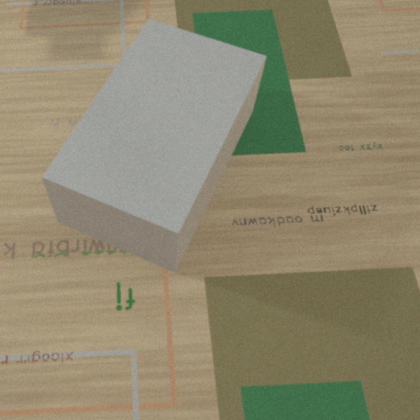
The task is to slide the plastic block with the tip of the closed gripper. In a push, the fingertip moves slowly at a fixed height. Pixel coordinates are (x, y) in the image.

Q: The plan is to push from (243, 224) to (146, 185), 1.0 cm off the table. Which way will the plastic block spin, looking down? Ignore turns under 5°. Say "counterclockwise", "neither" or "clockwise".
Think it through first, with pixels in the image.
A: In the image, it goes mostly left.
The center of mass is at (161, 139). Projected to the push's height, it's at (160, 149).
The push's line passes below the center of mass.
Pushing left, below the center of mass, turns it clockwise.
Answer: clockwise
